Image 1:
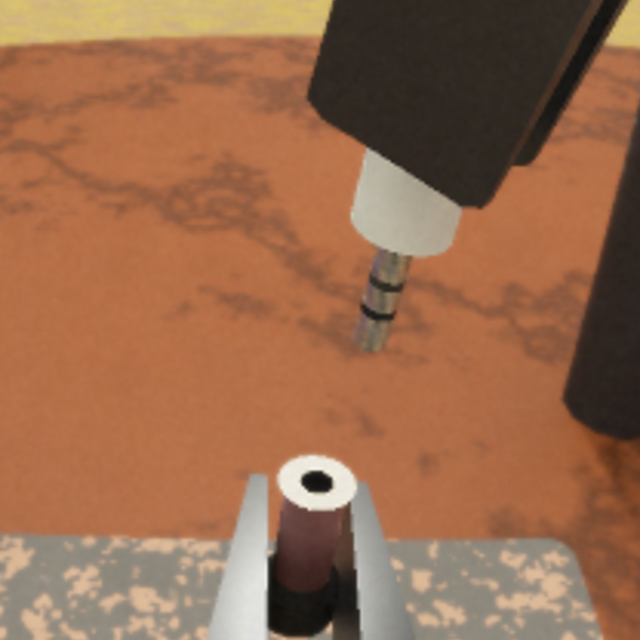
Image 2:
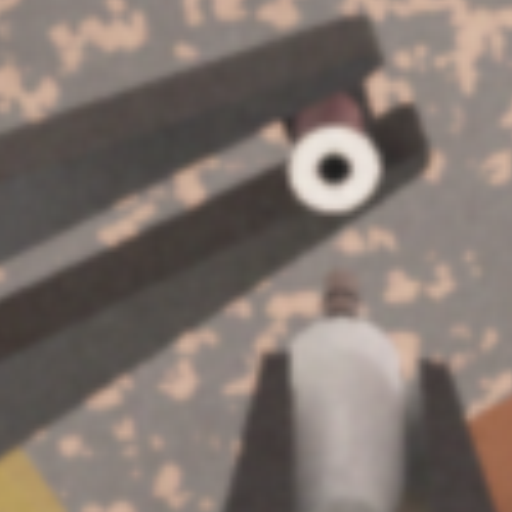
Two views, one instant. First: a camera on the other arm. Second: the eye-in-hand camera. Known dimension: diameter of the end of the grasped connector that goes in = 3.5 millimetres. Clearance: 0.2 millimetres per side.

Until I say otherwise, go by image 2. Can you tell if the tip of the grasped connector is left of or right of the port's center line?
left
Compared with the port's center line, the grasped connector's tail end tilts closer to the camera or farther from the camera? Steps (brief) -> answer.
If it were straight, the grasped connector would be seen about 25° from end-on
It's seen about 30° from end-on
Its tail end leans 30 - 25 = 5° farther from the camera, so its tip points closer to the camera
So: farther
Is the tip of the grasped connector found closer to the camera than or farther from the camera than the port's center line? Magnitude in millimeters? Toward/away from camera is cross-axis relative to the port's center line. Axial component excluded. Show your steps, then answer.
Image 2: tip at [339, 282], port at [334, 169]
Image 1: tip at [368, 343], port at [317, 482]
Let g be the gap along the axis, d the offset away from image 2's camera, and s the offset to the right in image 2
s ≈ -0.8 mm
In image 2 it looks 10.2 mm out along the axis: 0.36 g + 0.93 d + 0.01 s = 10.2
In image 1 it looks 14.4 mm out along the axis: 0.74 g - 0.13 d + 0.66 s = 14.4
Solving: g = 20.7 mm, d = 3.0 mm
So: 3.0 mm farther
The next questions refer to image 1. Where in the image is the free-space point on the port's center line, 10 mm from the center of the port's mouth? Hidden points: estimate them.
[329, 414]
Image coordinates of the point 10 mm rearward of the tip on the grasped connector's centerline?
[392, 261]
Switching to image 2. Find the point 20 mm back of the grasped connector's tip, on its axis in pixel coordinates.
[343, 408]
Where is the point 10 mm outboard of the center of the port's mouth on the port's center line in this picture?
[339, 206]
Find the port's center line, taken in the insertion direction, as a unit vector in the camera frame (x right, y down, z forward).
[0.03, -0.35, 0.94]
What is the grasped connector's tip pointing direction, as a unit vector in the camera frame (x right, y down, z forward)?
[0.06, -0.44, 0.90]
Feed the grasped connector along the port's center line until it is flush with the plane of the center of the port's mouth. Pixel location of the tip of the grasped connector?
[329, 196]
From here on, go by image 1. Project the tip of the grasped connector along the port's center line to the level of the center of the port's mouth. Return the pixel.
[339, 494]
